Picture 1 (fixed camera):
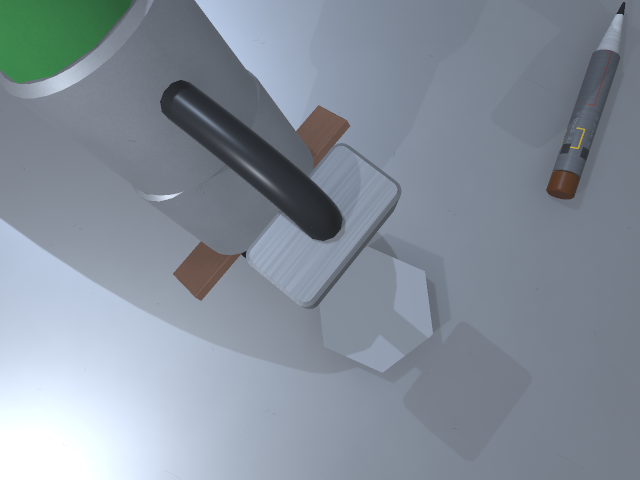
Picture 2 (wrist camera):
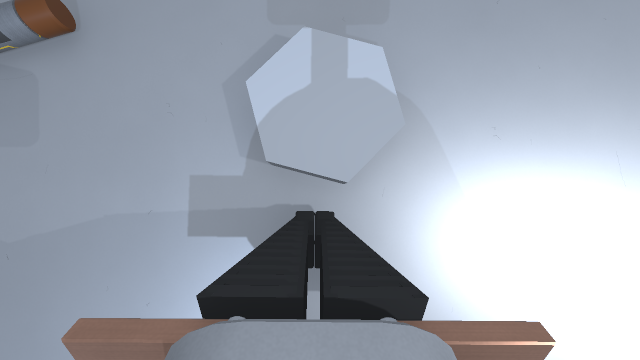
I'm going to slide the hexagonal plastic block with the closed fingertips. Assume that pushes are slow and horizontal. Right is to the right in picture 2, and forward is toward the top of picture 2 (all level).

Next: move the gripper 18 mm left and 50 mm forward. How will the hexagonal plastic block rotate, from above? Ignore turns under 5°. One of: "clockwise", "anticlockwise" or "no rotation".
clockwise

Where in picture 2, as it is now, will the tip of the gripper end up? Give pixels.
(277, 119)

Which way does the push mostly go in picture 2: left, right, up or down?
up

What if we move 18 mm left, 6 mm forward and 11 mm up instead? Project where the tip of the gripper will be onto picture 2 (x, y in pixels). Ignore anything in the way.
(270, 216)

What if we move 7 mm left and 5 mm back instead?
(298, 238)
